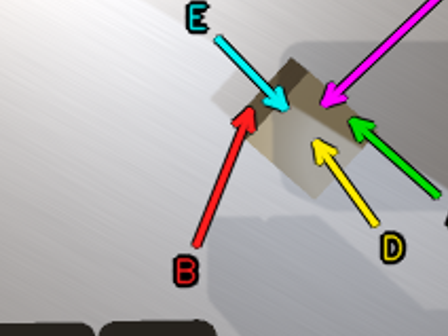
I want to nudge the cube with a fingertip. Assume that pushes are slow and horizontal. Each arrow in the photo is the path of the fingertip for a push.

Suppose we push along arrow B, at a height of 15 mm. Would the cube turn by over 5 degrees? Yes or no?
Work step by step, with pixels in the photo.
The push goes from (196, 244) to (249, 111).
In the photo, it goes mostly up.
The center of mass is at (302, 126).
The push's line passes left of the center of mass.
Pushing up, left of the center of mass, turns it clockwise.
Answer: Yes
